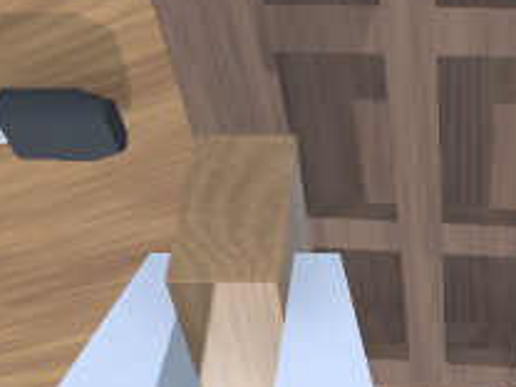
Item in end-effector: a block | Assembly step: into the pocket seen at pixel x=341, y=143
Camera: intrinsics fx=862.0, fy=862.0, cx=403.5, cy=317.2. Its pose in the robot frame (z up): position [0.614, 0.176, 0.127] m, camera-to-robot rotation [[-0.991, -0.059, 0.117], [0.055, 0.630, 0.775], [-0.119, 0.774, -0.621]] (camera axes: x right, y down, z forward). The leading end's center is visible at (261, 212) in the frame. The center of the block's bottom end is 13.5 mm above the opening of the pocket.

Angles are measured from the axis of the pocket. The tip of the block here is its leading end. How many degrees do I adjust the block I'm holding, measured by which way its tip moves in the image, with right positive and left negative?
6.9°
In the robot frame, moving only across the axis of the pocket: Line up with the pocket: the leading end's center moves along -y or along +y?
-y
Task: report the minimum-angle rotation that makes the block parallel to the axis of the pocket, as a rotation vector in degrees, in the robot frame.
[1, 7, 0]
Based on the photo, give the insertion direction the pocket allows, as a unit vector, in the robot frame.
[0.00, 0.00, -1.00]
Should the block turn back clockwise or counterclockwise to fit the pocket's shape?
counterclockwise
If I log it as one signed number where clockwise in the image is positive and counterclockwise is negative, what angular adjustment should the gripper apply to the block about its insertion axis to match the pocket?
-3.2°
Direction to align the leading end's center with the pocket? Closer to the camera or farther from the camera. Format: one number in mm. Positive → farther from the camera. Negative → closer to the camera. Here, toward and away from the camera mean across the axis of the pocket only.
-4.2
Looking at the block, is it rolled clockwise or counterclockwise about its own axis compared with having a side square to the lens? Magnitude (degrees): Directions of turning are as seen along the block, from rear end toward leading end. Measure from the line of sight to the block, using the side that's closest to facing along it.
counterclockwise, 13.0 degrees
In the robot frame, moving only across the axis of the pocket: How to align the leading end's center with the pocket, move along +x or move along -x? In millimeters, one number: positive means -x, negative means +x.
+9.0
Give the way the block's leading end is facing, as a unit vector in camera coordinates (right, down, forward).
[0.00, -0.79, 0.61]
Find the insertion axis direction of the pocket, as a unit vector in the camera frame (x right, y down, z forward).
[0.12, -0.77, 0.62]
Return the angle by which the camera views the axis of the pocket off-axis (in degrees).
41.3 degrees
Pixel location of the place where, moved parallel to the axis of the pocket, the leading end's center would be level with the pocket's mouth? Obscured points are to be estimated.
(281, 148)
